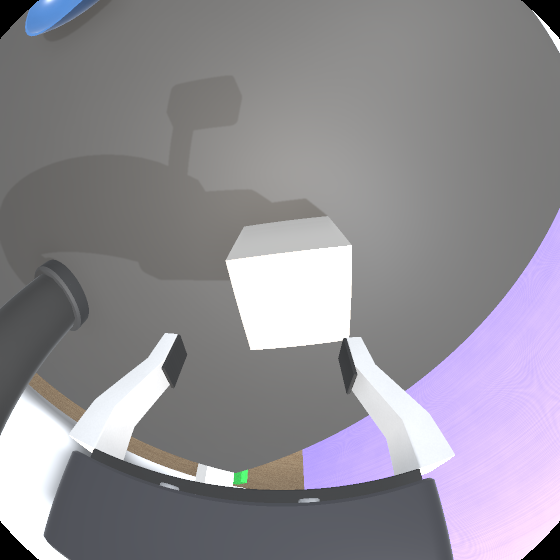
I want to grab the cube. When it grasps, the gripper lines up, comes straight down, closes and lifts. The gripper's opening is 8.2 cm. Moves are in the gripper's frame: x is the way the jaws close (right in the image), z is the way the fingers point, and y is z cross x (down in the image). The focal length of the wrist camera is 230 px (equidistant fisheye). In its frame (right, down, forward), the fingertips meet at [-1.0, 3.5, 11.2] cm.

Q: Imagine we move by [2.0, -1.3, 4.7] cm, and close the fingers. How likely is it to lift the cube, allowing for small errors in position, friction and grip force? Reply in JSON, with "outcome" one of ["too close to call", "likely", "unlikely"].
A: {"outcome": "likely"}

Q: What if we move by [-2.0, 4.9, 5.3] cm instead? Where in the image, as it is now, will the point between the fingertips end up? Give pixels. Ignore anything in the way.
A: [243, 343]

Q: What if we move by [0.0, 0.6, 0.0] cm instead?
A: [260, 357]

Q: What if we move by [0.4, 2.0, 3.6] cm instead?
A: [271, 332]
